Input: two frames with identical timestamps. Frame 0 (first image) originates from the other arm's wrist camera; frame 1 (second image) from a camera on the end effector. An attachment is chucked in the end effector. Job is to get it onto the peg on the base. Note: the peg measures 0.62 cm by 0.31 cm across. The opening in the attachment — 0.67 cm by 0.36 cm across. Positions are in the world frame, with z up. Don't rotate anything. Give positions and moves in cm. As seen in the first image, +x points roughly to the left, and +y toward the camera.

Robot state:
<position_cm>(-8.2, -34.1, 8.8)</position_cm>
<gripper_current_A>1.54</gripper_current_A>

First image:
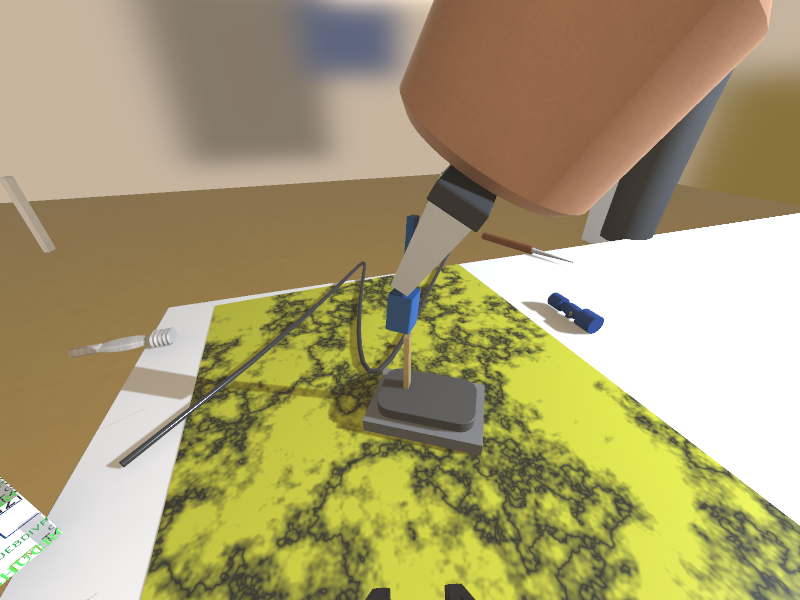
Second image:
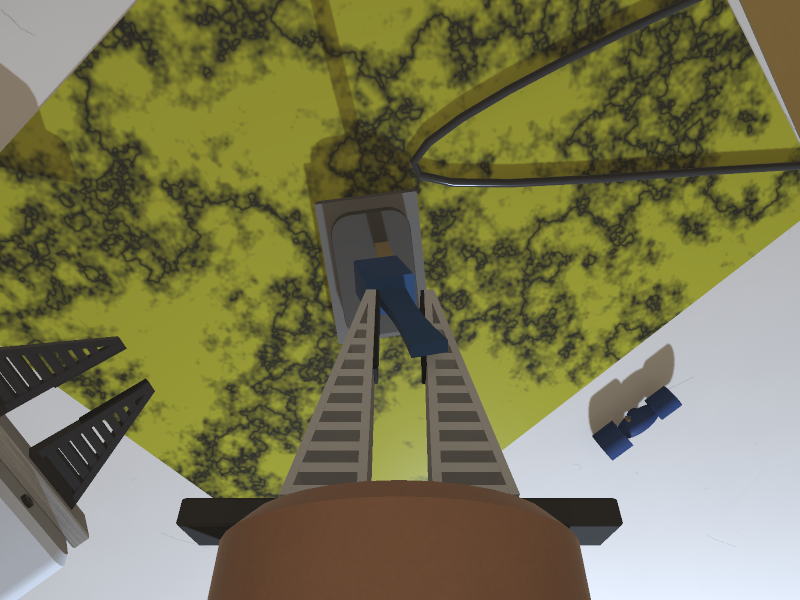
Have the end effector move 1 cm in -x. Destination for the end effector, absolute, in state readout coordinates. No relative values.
(-9.2, -34.1, 8.8)
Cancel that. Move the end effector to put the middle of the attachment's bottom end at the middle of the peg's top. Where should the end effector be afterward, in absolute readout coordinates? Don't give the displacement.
(-8.6, -34.5, 7.8)
